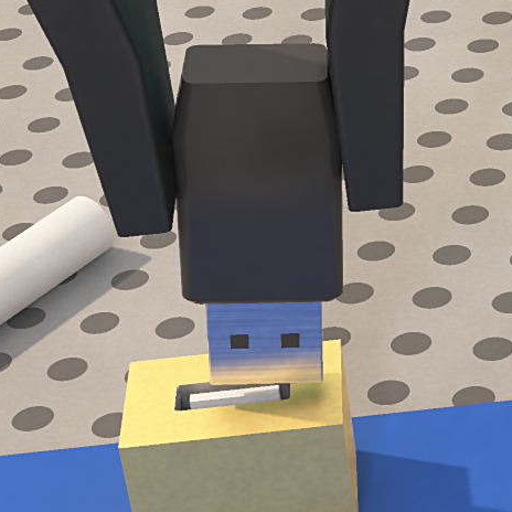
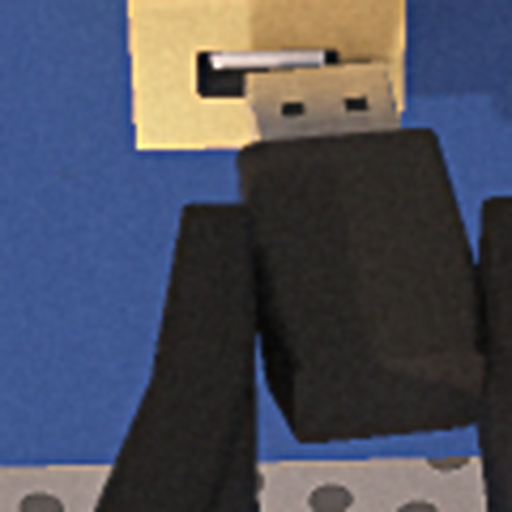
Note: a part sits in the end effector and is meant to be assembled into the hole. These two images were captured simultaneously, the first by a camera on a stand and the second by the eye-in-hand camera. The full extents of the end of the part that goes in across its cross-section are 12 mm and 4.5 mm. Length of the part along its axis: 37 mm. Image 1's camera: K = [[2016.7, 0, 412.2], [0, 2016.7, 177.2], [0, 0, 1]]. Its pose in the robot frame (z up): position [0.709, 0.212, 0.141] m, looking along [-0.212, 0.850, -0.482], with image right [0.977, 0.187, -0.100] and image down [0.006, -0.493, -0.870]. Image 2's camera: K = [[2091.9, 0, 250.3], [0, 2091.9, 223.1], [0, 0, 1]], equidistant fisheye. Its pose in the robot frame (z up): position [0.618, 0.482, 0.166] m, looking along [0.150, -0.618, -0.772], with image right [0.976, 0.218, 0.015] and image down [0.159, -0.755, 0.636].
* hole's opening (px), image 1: (232,392)
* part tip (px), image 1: (266,372)
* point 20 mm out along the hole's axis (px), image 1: (205,231)
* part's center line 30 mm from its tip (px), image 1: (258,127)
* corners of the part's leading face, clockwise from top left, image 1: (211,361), (322,358), (323,384), (209,386)
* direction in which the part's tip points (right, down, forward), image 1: [-0.01, 0.86, 0.51]
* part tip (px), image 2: (314,86)
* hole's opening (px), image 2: (268,73)
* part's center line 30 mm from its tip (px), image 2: (372,330)
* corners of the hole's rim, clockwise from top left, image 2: (195,51), (340,48), (339,95), (197,98)
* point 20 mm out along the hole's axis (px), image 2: (273,220)
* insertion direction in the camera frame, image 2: [-0.02, -0.64, 0.77]
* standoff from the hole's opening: 2.0 mm
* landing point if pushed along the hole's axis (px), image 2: (313,72)
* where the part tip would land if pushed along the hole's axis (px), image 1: (269,388)

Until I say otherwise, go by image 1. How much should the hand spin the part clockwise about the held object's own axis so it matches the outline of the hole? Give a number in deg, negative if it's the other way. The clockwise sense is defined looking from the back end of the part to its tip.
0

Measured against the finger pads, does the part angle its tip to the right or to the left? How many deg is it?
left, 6 degrees

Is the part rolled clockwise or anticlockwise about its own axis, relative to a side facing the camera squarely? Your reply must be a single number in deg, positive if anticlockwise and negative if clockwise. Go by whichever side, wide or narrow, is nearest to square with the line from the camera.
-2

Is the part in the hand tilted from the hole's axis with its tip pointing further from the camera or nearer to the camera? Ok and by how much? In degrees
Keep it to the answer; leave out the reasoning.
further, 3 degrees

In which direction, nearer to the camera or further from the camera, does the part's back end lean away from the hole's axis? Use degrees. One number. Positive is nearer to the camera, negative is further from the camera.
3

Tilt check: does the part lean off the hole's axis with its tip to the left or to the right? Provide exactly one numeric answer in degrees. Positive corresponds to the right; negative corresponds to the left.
-6

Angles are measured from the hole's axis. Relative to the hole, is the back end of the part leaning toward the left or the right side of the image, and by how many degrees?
Toward the right side, 6 degrees
